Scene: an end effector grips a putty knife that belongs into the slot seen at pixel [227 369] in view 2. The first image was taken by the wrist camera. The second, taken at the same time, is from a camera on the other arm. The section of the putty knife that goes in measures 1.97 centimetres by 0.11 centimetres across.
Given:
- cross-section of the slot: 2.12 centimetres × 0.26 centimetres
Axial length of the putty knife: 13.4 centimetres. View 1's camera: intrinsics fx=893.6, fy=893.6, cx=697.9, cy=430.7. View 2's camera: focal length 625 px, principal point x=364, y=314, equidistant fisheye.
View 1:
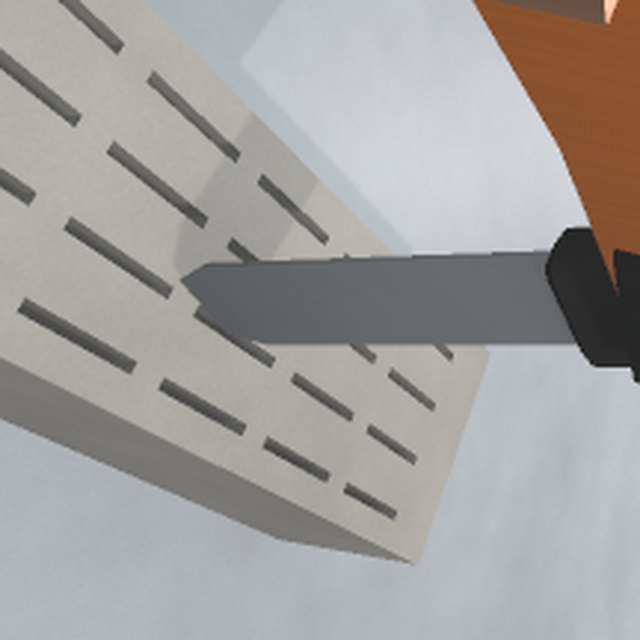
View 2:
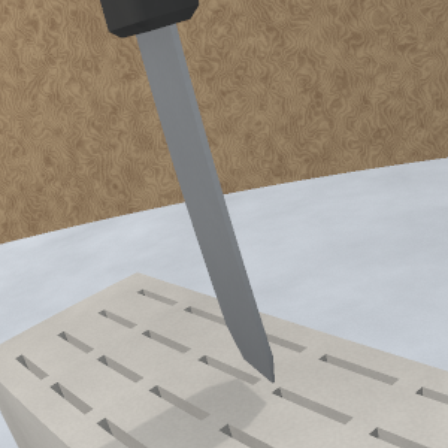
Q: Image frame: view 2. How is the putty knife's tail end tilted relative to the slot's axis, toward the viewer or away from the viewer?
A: Toward

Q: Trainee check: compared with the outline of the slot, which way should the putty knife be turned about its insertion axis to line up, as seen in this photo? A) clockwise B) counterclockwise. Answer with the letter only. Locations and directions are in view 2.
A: B

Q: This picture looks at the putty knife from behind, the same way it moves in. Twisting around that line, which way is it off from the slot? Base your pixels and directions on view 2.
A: Clockwise.

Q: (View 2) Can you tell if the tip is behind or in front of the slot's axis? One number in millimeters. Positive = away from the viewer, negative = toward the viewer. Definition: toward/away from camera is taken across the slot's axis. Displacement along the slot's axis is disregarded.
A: -10

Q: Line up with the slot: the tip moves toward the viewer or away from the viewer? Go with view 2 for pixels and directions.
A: Away

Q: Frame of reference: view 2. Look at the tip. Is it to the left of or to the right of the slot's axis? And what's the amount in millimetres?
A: 7 mm right

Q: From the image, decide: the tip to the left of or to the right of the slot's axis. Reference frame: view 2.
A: Right

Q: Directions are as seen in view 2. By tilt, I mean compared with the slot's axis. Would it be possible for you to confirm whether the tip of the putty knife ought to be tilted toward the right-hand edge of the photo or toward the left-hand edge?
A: It ought to be tilted toward the left-hand edge.

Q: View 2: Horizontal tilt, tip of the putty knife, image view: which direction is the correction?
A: Left

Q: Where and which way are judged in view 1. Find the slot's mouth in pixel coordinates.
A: x=236, y=338

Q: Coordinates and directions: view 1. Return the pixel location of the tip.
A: x=204, y=306

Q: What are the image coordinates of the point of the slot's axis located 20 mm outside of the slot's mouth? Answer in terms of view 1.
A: x=318, y=345

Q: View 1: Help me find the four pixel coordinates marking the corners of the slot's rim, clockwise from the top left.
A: x=198, y=304, x=276, y=358, x=271, y=369, x=192, y=316

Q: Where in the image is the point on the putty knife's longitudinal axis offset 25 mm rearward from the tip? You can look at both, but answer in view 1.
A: x=318, y=304

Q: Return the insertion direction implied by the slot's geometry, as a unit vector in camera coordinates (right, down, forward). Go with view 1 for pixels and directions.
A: [-0.94, -0.10, 0.33]

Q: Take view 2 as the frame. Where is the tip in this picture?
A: x=258, y=370

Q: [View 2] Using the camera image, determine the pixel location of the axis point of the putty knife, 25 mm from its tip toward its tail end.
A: x=225, y=269

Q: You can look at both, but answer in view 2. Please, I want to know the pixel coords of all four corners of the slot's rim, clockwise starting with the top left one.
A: x=197, y=359, x=205, y=354, x=261, y=379, x=253, y=385

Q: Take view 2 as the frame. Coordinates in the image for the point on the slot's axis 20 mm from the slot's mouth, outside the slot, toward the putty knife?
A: x=207, y=292

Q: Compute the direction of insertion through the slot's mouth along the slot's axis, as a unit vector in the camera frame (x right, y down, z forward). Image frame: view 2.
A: [0.12, 0.87, 0.47]

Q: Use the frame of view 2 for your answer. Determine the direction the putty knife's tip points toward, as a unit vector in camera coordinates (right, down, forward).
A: [0.18, 0.84, 0.52]

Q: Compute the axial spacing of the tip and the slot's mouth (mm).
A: 4

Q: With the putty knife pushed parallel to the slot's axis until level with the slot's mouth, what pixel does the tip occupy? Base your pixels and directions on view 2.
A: x=262, y=384

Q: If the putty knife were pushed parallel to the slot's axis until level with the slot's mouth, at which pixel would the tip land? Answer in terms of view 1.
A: x=189, y=305
